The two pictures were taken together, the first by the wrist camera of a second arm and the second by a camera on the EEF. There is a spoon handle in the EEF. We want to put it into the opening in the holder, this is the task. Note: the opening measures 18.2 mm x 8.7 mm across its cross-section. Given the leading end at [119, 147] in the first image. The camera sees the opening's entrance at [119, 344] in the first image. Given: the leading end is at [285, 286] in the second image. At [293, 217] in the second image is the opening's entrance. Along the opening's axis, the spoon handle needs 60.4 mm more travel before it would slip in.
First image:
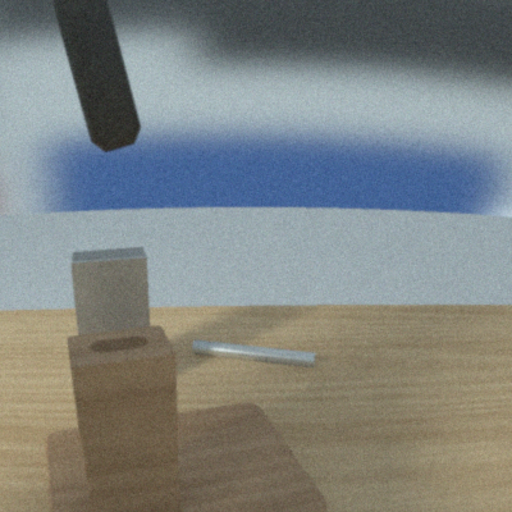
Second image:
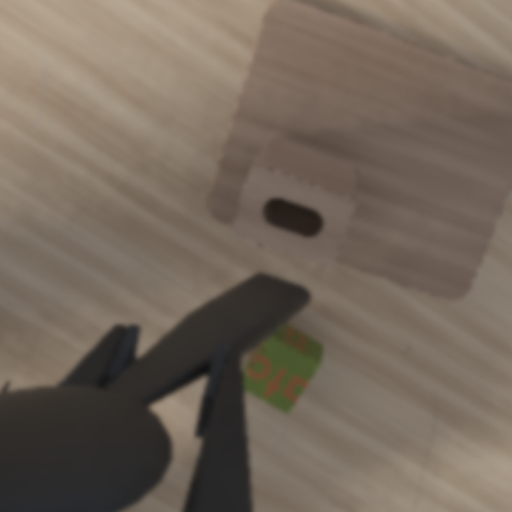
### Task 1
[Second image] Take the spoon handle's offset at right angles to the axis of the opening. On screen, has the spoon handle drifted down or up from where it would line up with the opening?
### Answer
Down

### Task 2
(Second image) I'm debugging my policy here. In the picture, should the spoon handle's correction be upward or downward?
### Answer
Upward

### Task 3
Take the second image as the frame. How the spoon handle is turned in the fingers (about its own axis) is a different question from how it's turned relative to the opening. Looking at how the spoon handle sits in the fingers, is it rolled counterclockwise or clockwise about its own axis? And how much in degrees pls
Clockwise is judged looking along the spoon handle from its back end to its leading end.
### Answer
2° clockwise

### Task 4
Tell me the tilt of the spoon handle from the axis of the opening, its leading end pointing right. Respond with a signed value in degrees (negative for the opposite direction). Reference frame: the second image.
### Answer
12

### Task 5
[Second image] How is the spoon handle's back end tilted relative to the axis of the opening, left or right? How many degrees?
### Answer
12° left

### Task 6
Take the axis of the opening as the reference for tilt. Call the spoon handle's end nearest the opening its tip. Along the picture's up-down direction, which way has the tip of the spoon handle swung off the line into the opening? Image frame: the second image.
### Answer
Downward

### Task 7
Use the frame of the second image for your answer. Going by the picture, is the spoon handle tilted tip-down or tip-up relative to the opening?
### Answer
tip-down

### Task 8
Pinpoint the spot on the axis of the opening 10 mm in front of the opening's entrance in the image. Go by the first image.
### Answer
[116, 314]

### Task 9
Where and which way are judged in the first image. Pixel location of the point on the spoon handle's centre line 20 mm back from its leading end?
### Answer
[101, 78]

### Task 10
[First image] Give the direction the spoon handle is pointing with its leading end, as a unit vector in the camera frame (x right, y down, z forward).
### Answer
[0.23, 0.86, 0.45]

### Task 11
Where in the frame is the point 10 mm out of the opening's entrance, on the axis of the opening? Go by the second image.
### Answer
[290, 224]

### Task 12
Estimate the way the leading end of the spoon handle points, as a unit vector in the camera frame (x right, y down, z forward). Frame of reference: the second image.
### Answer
[0.16, -0.21, 0.96]

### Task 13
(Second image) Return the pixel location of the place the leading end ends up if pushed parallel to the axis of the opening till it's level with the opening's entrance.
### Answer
[301, 229]

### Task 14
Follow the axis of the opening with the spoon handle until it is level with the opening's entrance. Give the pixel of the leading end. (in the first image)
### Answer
[131, 346]

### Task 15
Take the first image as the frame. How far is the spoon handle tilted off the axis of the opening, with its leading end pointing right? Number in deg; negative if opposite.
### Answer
12
